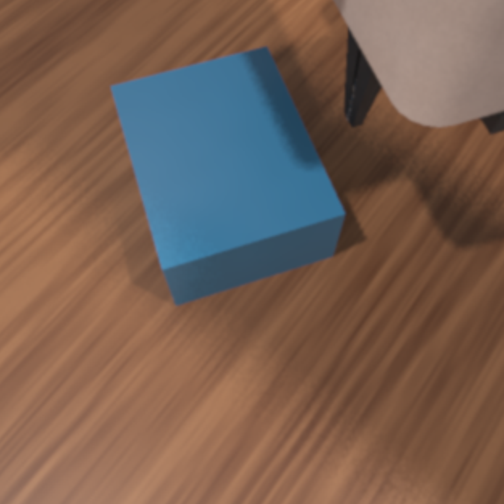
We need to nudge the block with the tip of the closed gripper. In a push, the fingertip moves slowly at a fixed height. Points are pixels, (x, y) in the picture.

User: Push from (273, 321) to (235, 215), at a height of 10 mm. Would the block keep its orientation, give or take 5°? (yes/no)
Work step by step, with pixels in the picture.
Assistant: In the picture, it goes mostly up.
The center of mass is at (222, 172). Projected to the push's height, it's at (223, 181).
The push's line passes through the center of mass.
Pushing up, through the center of mass, slides it with almost no turn.
Answer: yes
